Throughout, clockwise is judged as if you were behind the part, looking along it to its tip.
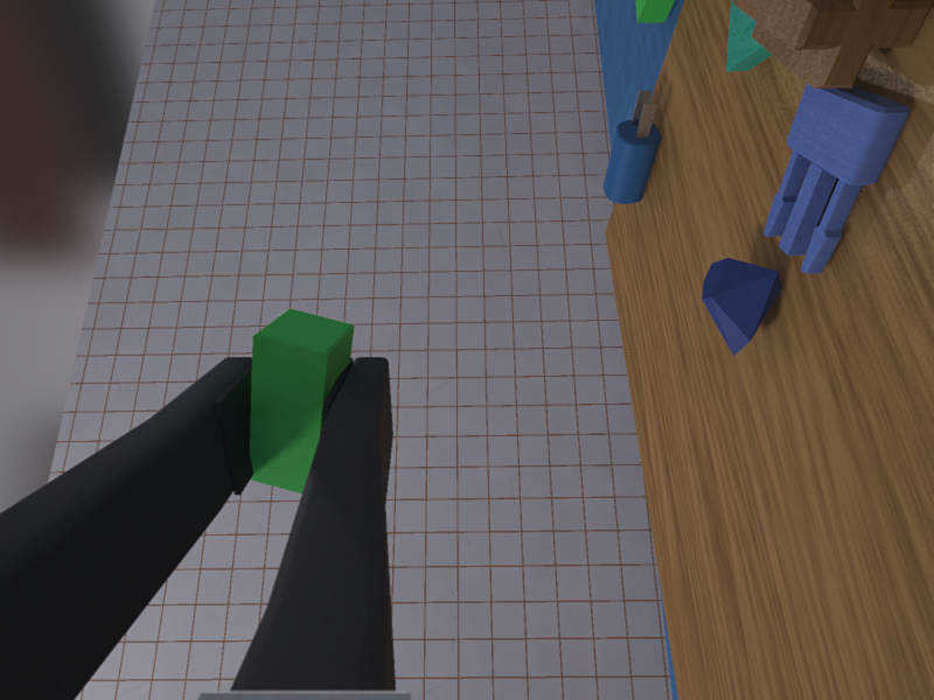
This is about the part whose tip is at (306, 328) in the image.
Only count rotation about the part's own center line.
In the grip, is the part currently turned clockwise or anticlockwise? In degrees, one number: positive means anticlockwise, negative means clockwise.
+8.5
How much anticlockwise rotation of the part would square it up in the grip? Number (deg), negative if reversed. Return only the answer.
-8.5
